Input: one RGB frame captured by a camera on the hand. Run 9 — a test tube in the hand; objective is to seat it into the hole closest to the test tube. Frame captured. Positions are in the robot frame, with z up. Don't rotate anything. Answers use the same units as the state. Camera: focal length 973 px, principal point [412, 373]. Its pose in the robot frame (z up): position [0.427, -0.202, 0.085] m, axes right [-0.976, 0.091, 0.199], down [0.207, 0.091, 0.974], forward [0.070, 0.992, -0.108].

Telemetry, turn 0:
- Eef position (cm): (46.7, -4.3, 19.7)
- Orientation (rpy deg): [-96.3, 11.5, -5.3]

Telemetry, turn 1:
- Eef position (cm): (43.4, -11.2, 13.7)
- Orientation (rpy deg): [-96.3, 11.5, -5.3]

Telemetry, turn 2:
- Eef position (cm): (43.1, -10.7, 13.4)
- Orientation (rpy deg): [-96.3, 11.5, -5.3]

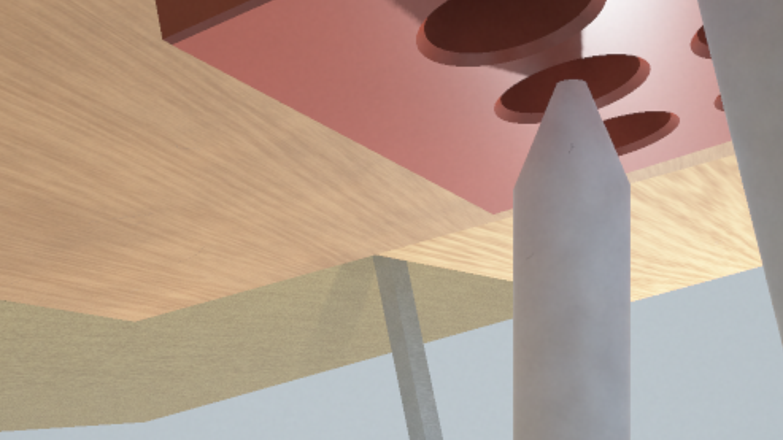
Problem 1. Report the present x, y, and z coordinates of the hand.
(43.1, -10.7, 13.4)

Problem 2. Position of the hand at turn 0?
(46.7, -4.3, 19.7)

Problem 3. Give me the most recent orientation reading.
[-96.3, 11.5, -5.3]

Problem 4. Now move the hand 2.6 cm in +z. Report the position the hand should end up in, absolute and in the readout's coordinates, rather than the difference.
(43.1, -10.7, 16.0)
